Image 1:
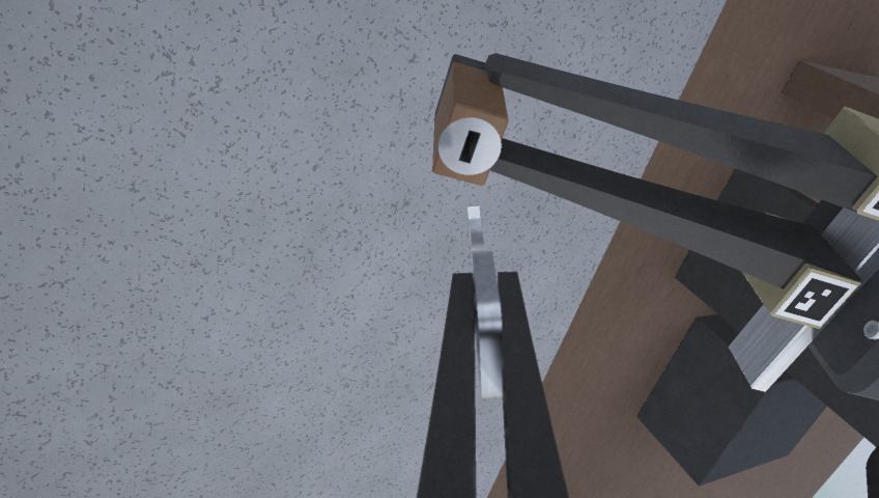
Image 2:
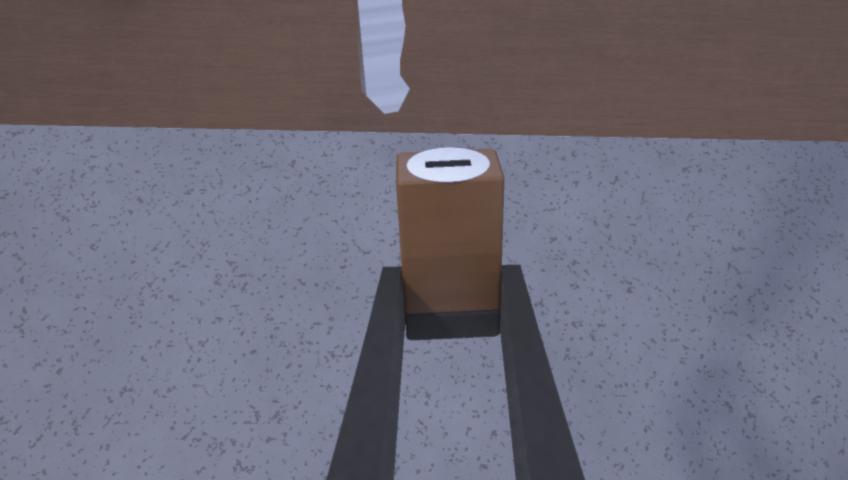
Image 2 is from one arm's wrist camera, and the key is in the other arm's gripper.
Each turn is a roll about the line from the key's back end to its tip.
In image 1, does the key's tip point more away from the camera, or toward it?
away
